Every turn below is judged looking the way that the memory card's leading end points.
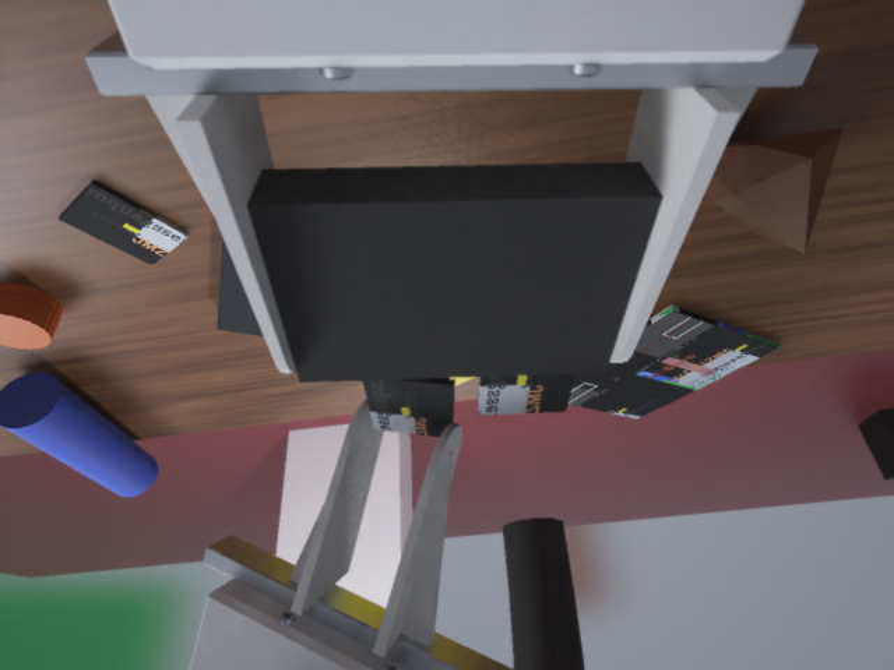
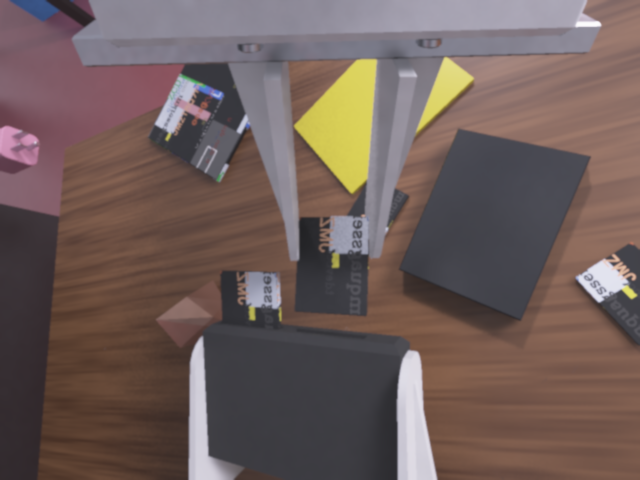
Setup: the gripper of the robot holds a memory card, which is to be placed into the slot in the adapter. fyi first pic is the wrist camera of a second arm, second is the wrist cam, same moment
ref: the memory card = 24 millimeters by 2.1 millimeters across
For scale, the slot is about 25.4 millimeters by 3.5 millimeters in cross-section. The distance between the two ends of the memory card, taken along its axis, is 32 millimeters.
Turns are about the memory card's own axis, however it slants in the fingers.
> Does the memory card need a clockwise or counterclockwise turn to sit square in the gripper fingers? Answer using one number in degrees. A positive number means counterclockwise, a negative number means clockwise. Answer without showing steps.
16
